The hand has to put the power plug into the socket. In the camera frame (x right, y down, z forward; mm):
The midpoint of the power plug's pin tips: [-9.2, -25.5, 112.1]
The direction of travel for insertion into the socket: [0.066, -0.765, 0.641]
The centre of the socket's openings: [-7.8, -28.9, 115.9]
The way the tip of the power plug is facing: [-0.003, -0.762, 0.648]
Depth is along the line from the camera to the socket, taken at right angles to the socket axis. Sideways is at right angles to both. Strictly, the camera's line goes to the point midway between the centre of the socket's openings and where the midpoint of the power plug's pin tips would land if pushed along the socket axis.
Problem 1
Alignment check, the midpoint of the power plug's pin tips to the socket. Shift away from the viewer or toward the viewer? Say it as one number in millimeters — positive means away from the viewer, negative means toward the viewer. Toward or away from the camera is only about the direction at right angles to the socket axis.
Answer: 0.5
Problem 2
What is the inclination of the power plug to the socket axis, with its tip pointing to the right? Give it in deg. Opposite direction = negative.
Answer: -4
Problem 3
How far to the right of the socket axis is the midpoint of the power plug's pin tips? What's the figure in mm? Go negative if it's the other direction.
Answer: -1.1
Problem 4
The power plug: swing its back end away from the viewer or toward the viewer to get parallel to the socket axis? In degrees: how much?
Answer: away, 1°
